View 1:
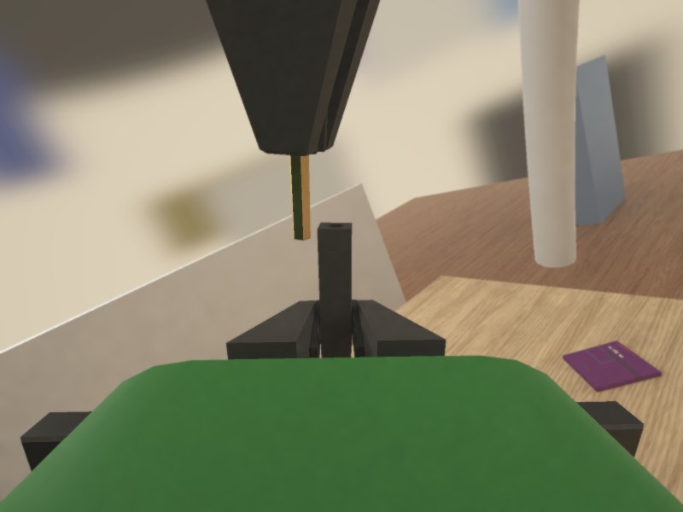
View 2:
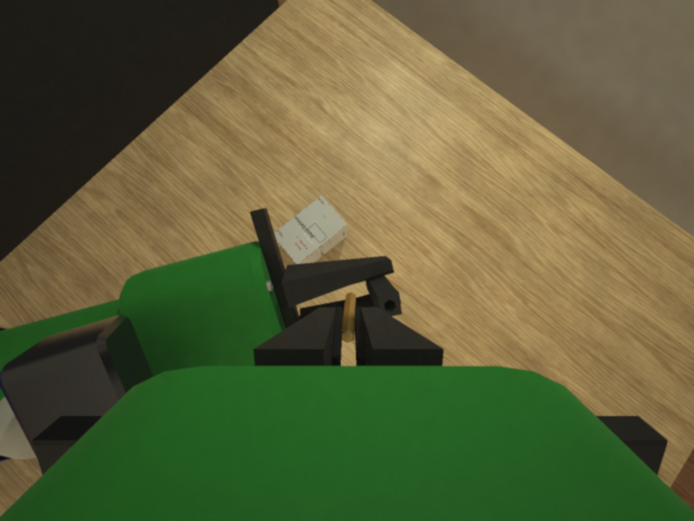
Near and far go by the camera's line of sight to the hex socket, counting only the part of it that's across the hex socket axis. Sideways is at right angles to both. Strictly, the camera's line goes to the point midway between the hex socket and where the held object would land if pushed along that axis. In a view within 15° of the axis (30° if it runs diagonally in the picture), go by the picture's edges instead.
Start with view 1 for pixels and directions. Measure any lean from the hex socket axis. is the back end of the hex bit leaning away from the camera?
no
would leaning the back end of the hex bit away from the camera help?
yes
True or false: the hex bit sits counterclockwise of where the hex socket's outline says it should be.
False.
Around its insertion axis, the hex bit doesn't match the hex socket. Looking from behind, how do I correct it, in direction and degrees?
Counter-clockwise by 12°
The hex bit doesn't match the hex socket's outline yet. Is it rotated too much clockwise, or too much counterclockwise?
It's rotated too much clockwise.
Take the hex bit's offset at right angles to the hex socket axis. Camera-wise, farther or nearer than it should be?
Nearer
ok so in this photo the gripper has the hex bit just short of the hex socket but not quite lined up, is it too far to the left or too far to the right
too far to the left
